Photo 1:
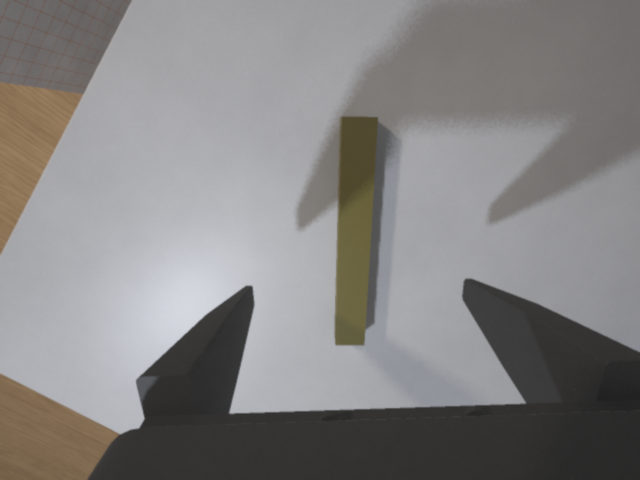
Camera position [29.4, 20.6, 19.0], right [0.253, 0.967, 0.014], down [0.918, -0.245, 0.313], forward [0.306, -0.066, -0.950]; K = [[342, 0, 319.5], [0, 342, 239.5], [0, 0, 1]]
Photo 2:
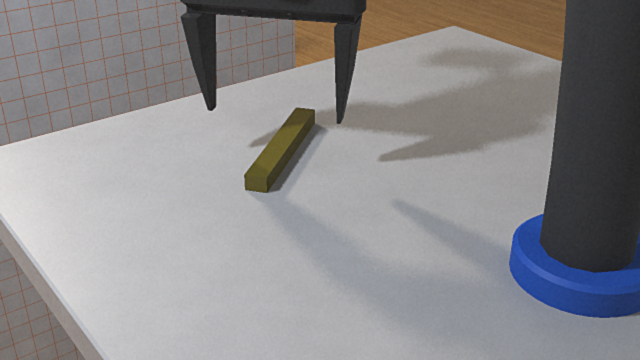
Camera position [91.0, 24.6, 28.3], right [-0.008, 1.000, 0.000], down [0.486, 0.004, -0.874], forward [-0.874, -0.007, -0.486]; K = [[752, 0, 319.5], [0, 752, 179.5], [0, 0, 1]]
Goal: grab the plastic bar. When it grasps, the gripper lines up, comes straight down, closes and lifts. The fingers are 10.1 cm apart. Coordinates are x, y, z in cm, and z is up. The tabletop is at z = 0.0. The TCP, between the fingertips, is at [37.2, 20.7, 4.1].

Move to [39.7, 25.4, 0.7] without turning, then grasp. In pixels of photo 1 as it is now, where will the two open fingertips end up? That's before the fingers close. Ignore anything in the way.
[354, 286] and [524, 281]

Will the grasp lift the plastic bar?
No.
